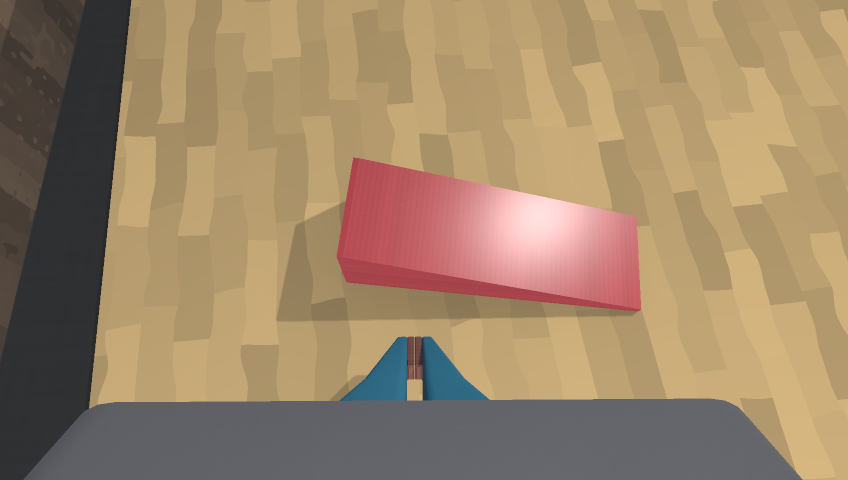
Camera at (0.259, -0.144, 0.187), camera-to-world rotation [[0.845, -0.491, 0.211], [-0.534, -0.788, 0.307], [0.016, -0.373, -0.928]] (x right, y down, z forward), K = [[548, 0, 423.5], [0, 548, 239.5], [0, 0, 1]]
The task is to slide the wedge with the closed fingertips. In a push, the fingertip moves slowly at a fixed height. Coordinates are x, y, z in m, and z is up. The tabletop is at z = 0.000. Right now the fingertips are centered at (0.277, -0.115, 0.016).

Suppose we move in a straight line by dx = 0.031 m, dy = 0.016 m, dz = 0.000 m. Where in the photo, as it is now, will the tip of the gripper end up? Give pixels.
(469, 252)

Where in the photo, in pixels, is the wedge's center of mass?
(458, 237)

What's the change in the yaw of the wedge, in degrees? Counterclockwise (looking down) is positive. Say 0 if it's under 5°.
11
